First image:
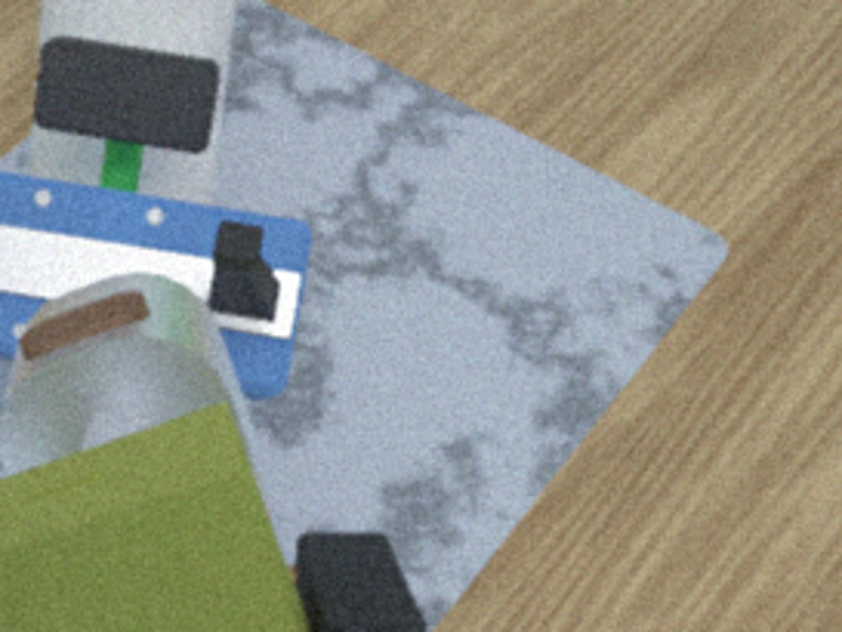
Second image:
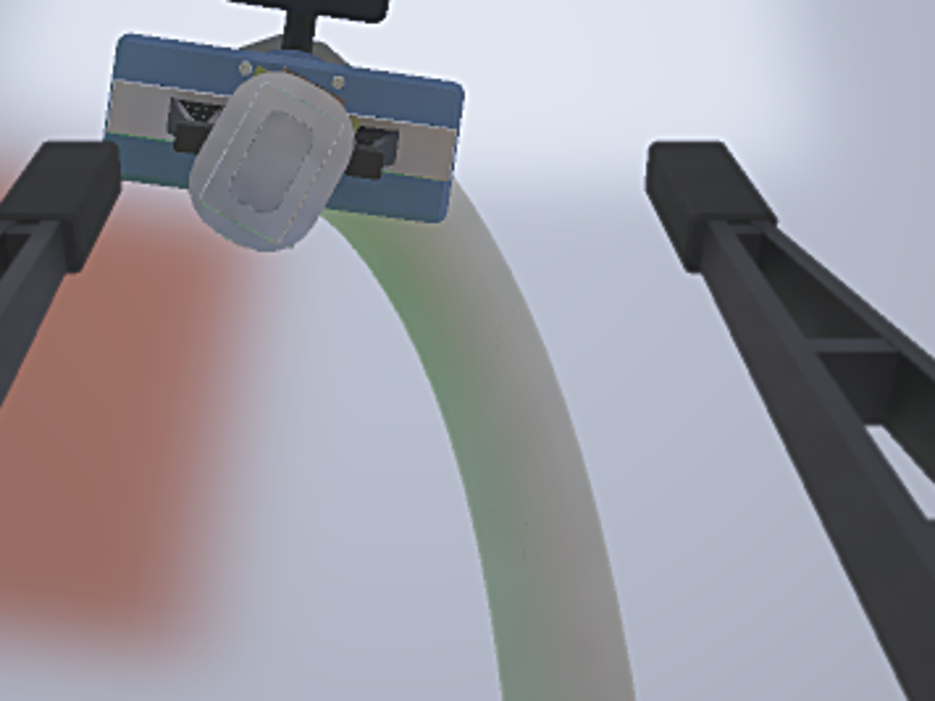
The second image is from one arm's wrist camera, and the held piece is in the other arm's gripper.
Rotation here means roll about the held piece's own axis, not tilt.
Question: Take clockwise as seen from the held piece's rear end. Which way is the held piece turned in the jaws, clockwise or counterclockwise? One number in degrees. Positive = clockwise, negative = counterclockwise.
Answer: -21

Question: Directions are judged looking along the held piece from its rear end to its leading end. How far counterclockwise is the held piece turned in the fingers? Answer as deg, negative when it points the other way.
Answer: 21

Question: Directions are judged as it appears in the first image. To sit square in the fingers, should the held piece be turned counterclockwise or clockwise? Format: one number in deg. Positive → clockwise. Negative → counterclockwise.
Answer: 21

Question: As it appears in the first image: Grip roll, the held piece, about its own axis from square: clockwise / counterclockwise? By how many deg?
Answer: 21° counterclockwise
